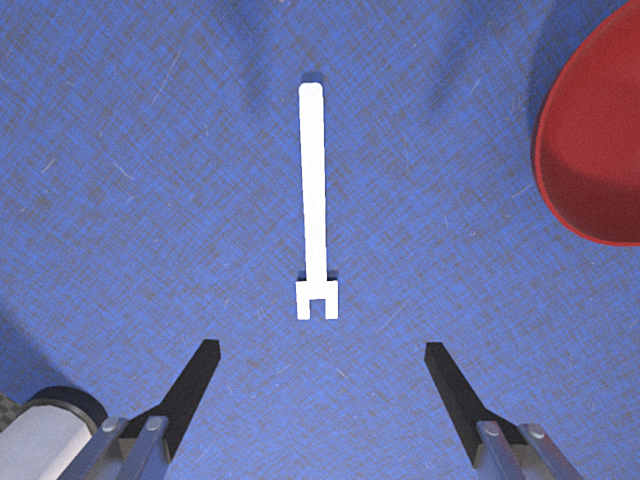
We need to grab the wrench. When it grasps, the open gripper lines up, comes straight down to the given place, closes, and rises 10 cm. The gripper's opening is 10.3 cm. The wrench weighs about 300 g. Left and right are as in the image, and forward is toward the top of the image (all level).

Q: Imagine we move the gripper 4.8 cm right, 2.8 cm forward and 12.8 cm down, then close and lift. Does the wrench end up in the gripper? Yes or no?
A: No

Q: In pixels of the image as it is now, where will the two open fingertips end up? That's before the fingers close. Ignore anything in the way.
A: (319, 225) and (436, 226)
